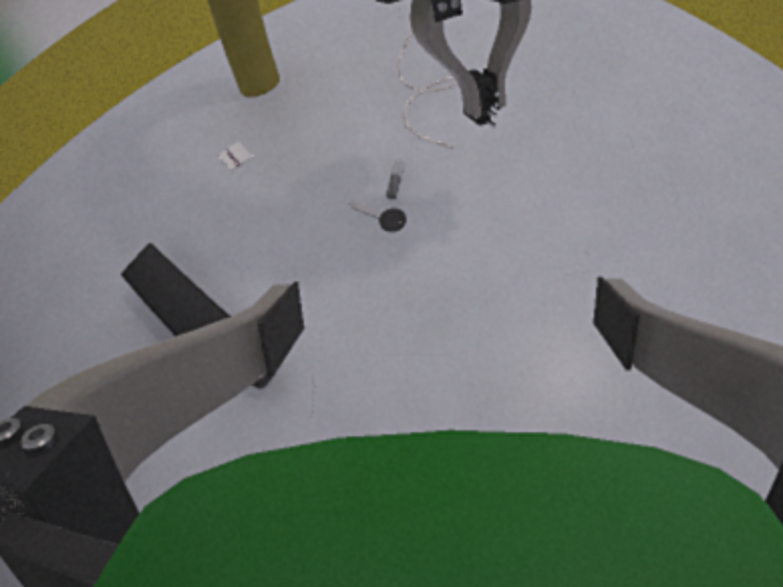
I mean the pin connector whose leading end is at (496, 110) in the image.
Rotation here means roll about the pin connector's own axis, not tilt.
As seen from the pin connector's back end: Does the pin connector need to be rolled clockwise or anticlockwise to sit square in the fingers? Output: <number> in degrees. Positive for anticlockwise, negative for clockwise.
-6.7
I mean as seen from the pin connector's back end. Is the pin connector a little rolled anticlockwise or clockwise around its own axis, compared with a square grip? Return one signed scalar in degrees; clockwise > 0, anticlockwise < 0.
-6.7
